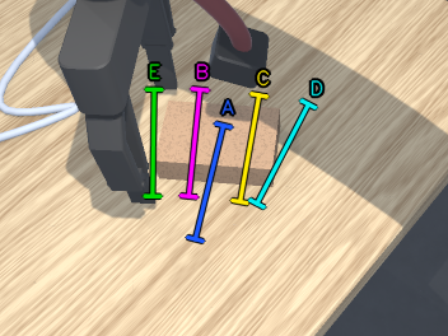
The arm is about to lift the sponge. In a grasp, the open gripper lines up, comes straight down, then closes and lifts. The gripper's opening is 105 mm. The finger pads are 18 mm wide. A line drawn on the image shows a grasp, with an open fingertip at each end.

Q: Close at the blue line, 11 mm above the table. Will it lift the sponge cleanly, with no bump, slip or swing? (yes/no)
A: no
